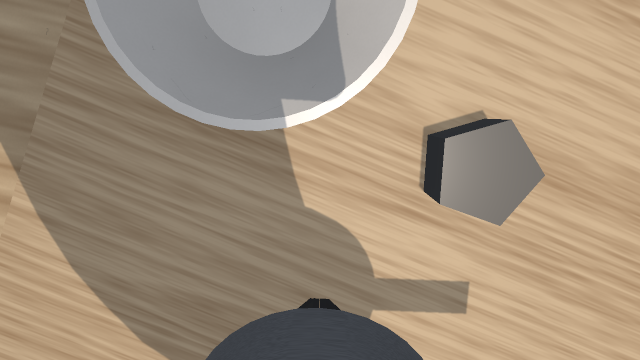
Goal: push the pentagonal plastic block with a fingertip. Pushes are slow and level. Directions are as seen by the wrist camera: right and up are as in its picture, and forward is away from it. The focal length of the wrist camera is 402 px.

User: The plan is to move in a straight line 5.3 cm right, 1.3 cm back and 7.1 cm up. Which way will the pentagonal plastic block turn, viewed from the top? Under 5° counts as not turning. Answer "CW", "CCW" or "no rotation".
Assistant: CW
